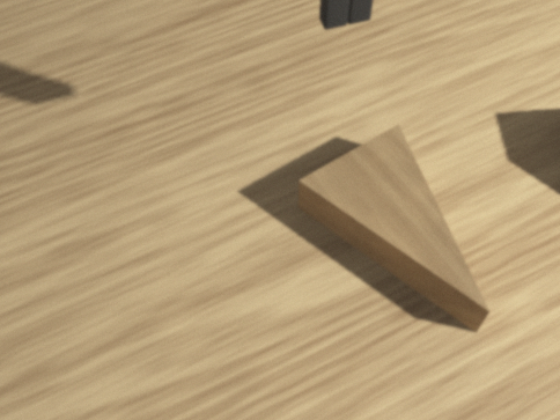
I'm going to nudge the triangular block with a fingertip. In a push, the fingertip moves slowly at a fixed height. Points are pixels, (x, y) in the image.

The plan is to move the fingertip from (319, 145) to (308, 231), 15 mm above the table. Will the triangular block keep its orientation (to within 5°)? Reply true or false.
false
